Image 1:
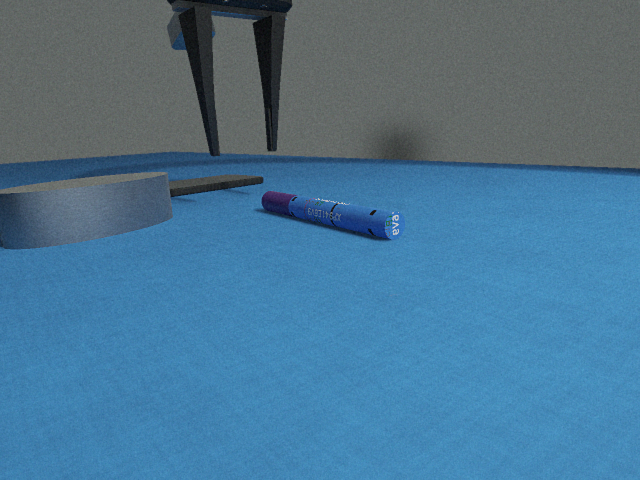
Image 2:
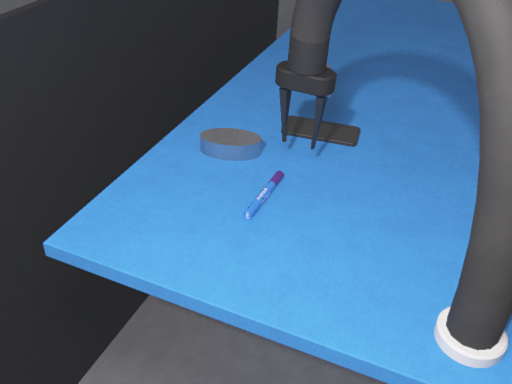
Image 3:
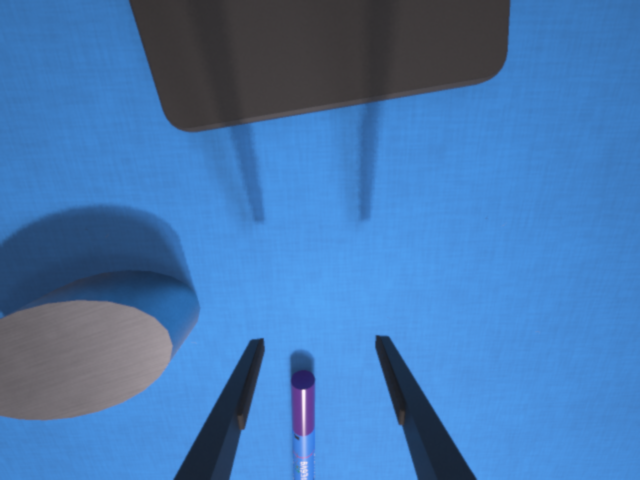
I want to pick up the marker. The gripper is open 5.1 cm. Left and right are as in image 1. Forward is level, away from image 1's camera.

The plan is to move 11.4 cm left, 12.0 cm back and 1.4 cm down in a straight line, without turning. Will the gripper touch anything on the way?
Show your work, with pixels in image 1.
Path of the gripper's tip: [244, 153] to [43, 195]
Height above the table: 4.3 cm to 2.9 cm
After 10.6 cm, a finger hits the oval solid steel block at [167, 173].
Answer: Yes
